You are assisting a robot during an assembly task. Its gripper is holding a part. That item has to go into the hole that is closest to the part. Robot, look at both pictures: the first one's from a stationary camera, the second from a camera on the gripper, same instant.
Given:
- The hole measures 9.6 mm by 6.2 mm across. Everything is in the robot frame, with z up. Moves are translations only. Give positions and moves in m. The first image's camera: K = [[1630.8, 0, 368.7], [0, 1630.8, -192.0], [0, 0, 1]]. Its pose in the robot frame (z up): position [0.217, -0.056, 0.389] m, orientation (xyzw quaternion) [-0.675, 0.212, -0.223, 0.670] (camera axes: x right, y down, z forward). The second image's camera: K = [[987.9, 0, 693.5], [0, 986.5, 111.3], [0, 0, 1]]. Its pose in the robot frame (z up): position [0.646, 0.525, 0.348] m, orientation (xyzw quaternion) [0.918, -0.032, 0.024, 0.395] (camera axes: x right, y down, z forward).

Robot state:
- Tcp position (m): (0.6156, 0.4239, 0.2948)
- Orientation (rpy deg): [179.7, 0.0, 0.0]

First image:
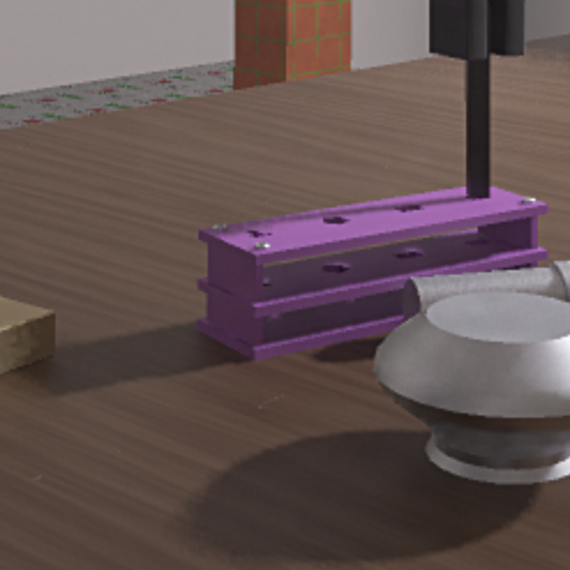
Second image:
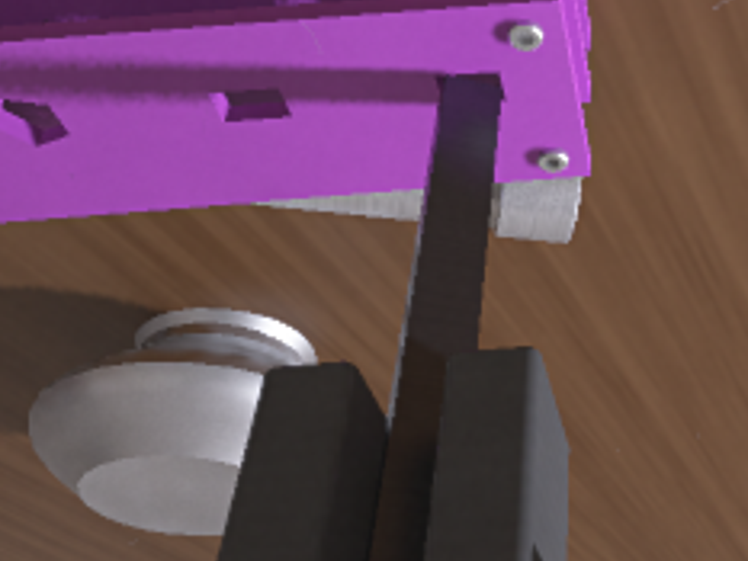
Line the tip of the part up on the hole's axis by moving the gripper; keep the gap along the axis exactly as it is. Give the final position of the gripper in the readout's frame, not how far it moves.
(0.6156, 0.4239, 0.2948)
